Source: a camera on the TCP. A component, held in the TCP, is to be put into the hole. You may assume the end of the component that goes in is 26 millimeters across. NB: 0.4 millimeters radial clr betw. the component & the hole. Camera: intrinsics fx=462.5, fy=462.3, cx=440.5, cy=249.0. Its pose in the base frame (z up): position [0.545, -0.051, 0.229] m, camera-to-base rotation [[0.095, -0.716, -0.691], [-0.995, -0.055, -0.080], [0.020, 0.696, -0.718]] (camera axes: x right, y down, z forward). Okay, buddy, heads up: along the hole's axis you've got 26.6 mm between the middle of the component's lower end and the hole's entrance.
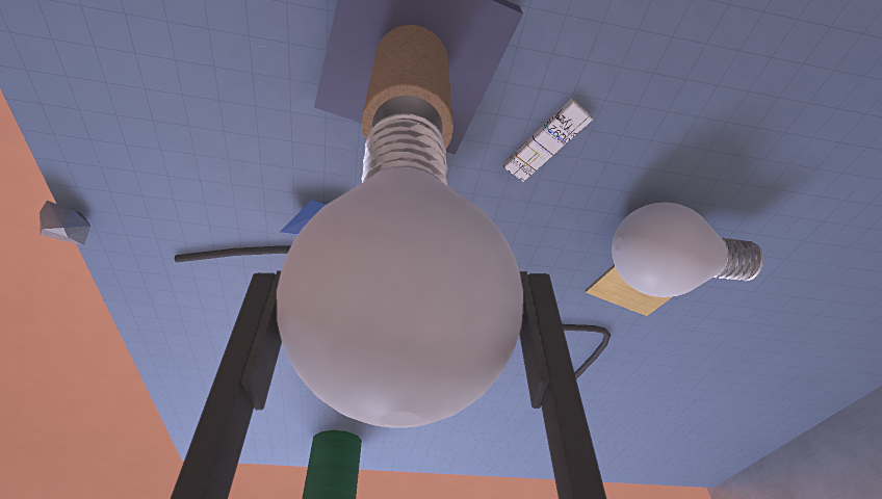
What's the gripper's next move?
Swing the component's tail end 6.6 degrees towards the camera, pivoting on its leading end. Shift the component 9.1 mm away from the camera. Then slide it straight in.

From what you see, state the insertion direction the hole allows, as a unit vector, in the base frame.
[0.00, 0.00, -1.00]

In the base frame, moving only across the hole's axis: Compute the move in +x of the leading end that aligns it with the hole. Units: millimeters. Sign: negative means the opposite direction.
-9.1

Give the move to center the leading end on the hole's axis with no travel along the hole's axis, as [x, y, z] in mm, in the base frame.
[-9.1, -0.1, 0.0]
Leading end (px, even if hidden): (405, 145)
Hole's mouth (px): (407, 128)
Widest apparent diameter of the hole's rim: 71 px
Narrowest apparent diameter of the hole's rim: 63 px
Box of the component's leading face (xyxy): [369, 114, 441, 172]
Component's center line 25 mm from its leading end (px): (404, 199)
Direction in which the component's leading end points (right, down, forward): [-0.03, -0.78, 0.63]
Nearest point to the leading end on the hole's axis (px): (405, 168)
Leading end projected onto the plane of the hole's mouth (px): (408, 106)
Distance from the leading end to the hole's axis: 9.1 mm
